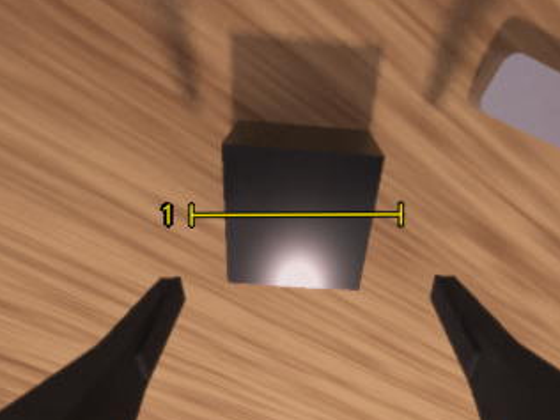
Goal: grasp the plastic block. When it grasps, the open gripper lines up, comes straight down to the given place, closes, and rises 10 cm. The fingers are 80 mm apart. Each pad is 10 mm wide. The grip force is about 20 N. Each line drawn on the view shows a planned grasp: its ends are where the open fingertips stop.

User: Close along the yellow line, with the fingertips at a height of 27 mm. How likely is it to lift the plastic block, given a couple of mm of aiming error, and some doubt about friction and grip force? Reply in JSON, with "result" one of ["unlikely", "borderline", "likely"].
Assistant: {"result": "likely"}
